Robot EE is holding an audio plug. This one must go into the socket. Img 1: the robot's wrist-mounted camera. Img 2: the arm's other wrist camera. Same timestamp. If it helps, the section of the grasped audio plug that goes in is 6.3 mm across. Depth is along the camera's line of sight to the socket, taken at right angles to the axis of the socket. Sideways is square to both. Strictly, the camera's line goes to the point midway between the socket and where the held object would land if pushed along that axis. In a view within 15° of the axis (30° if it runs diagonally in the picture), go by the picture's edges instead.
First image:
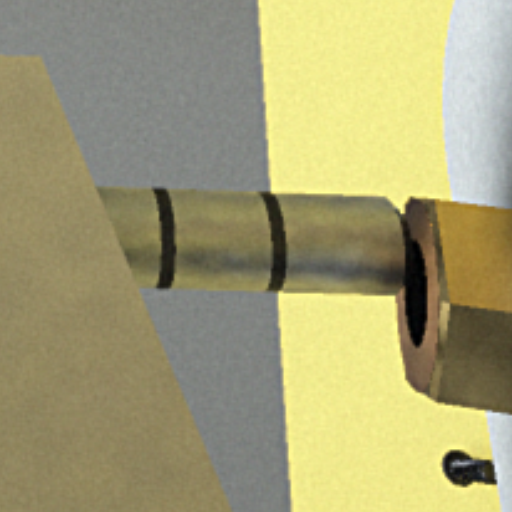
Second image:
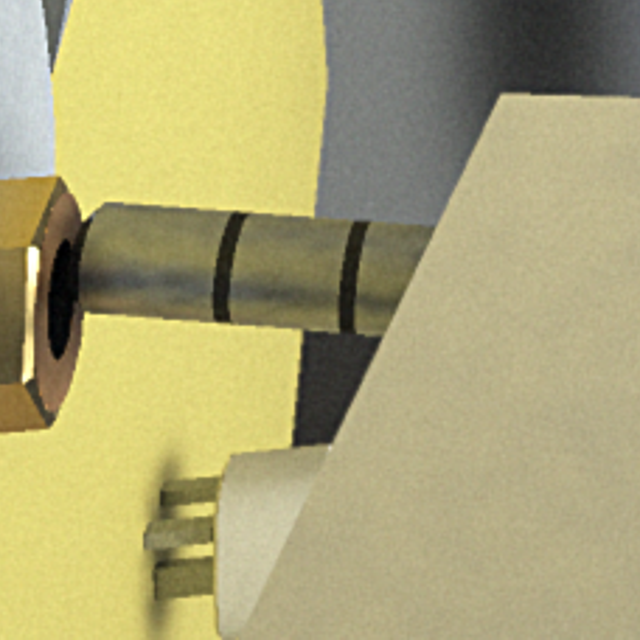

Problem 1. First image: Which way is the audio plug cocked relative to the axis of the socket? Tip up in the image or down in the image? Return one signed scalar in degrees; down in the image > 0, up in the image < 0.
-5.7
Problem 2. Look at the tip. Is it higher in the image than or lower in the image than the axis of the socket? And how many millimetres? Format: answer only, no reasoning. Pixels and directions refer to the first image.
2.8 mm higher
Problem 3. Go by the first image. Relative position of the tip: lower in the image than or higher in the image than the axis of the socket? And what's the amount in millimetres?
2.8 mm higher
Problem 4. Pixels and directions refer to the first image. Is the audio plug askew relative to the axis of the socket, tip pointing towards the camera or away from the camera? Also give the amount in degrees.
7.6° away
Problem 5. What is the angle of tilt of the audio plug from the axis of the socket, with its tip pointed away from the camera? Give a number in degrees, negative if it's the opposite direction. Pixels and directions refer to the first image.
7.6
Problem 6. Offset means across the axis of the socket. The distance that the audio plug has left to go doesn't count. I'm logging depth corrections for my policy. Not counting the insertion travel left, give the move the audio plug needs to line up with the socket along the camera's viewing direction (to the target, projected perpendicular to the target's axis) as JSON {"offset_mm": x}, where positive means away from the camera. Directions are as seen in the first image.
{"offset_mm": -2.0}
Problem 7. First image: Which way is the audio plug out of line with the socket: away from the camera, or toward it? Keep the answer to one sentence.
It is out of line away from the camera.
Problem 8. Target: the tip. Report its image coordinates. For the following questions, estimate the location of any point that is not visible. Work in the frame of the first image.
[401, 245]
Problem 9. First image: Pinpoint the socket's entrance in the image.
[416, 292]
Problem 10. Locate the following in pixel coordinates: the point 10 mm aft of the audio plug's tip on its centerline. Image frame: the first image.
[258, 241]
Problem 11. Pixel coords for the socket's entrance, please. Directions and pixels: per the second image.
[61, 298]
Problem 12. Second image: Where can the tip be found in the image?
[82, 255]
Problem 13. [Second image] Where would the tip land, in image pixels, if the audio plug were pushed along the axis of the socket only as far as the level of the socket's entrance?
[73, 256]
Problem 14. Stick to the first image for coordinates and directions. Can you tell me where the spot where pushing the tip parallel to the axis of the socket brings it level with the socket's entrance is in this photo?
[408, 246]
